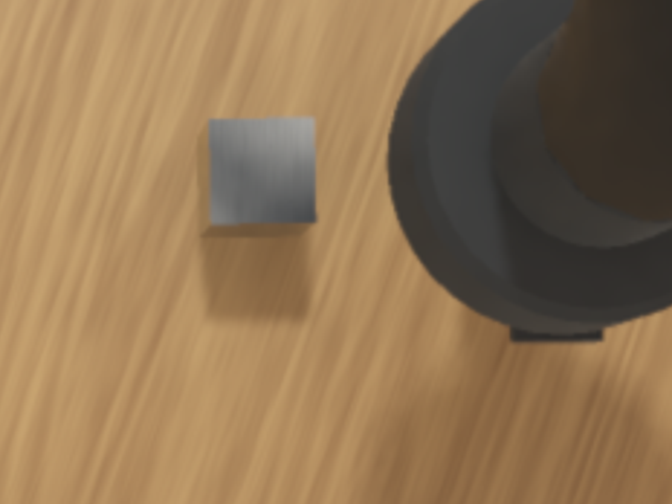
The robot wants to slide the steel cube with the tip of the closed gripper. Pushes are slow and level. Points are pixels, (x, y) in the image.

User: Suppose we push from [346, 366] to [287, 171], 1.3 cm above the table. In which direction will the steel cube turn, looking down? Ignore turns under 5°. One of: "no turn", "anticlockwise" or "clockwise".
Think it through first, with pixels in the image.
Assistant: In the image, it goes mostly up.
The center of mass is at [255, 179].
The push's line passes right of the center of mass.
Pushing up, right of the center of mass, turns it counterclockwise.
Answer: anticlockwise
